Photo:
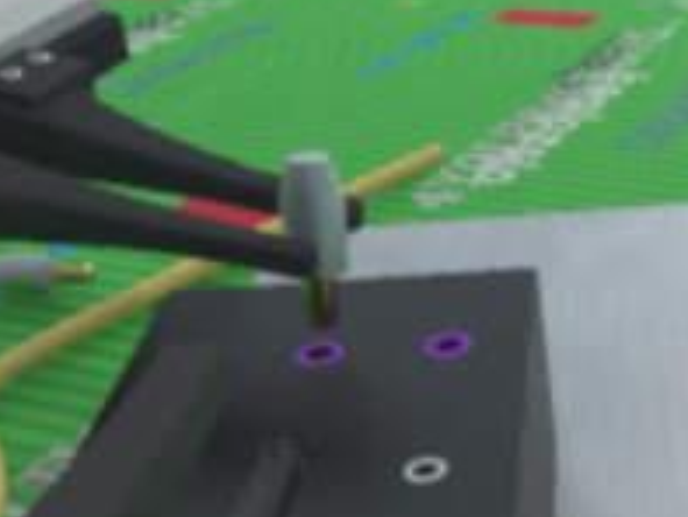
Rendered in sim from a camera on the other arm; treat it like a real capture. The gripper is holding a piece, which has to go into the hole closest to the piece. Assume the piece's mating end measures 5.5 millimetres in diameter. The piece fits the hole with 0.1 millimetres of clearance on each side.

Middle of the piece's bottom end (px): (323, 327)
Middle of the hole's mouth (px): (319, 353)
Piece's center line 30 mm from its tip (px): (308, 168)
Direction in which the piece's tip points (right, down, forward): [-0.01, 0.93, 0.38]
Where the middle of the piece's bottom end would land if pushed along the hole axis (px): (328, 351)
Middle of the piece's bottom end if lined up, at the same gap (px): (314, 329)
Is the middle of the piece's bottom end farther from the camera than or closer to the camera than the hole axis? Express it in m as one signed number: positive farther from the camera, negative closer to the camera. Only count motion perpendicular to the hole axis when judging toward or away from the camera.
0.0003
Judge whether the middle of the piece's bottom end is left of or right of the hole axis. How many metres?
Right, 0.0017 m
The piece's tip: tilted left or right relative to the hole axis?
Left
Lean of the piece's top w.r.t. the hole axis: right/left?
Right
